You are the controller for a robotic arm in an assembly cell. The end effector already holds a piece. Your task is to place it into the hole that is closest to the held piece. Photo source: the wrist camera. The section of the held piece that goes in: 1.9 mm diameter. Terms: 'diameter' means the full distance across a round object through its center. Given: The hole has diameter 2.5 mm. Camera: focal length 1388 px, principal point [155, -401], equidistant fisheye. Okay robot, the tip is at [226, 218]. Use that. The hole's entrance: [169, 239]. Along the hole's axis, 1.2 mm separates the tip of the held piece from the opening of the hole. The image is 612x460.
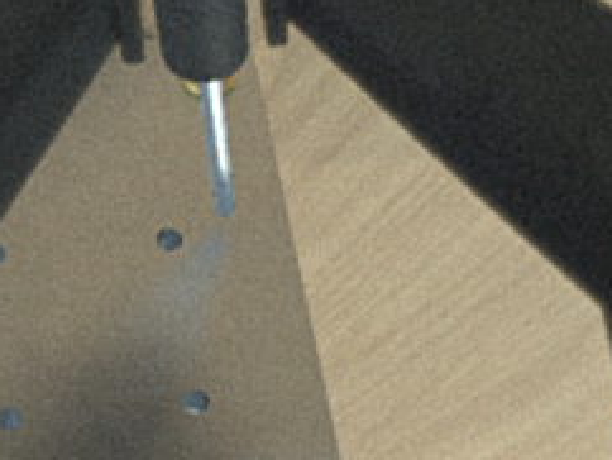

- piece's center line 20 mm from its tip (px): [215, 128]
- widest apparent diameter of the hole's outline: 26 px
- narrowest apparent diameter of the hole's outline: 22 px
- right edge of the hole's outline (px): [181, 242]
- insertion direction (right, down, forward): [-0.07, 0.77, 0.63]
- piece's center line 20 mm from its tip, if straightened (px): [250, 121]
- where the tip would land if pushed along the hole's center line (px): [224, 224]

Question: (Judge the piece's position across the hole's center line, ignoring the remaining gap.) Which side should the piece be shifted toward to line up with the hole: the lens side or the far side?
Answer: the lens side

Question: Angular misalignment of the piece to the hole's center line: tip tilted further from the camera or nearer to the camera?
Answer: further

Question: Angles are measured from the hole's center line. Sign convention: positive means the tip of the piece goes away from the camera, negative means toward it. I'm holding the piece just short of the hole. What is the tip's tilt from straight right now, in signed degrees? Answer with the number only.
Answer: 3.4

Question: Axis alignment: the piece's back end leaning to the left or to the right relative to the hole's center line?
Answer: left

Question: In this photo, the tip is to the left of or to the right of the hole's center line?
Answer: right
